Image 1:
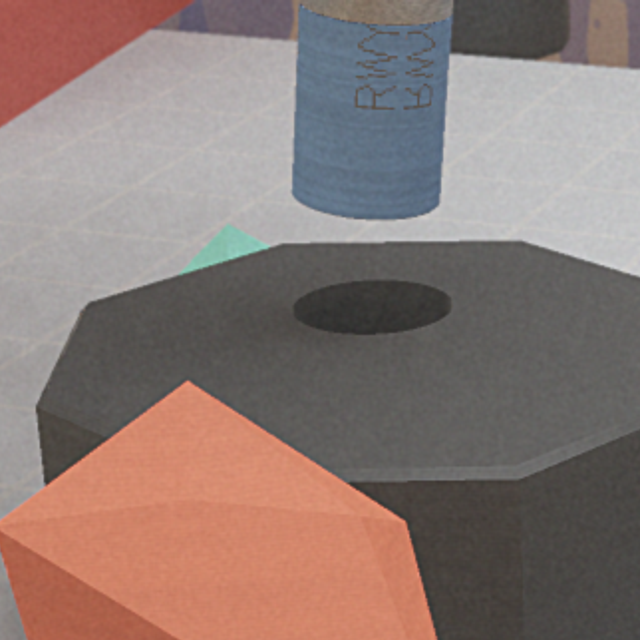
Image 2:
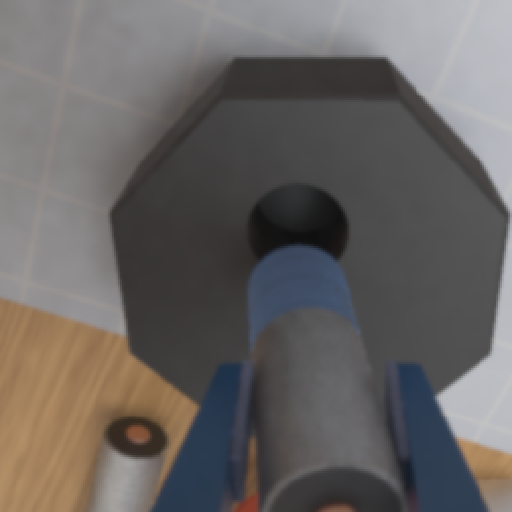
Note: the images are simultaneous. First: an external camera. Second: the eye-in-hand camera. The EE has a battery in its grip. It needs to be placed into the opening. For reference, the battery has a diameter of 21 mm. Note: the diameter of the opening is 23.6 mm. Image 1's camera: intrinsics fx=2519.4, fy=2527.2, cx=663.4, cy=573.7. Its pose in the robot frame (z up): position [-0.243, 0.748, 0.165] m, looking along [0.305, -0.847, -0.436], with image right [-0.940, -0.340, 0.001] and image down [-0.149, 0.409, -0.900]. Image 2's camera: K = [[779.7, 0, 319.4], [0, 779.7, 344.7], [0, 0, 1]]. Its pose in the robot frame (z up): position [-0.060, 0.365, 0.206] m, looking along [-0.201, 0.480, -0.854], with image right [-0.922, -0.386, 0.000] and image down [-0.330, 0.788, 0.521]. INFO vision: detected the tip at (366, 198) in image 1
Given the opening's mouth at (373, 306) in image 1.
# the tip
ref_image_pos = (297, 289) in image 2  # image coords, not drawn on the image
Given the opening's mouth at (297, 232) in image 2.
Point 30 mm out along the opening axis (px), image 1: (362, 105)
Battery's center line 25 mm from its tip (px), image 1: (375, 23)
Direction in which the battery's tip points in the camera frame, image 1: [-0.10, 0.90, 0.43]
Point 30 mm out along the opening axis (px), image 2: (294, 292)
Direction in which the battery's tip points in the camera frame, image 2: [-0.10, -0.52, 0.85]
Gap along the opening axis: 18.1 mm
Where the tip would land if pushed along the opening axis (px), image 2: (299, 254)
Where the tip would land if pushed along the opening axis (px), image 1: (372, 319)
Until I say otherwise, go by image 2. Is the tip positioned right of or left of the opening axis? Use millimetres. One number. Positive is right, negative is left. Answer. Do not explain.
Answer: 0.6
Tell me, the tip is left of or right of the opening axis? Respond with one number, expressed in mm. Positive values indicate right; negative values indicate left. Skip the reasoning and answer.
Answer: 0.6
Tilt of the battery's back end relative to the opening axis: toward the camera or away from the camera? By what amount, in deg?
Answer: 0°
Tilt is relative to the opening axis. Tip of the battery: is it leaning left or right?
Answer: Left.
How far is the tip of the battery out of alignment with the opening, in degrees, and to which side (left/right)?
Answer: 6 degrees, left
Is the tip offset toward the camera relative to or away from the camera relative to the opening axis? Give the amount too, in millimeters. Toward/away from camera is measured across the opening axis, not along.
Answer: Away, 5.5 mm
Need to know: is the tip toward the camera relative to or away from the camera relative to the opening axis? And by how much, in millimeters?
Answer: Away, 5.5 mm
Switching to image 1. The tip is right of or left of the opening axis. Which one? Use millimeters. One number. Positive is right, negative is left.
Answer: -0.2
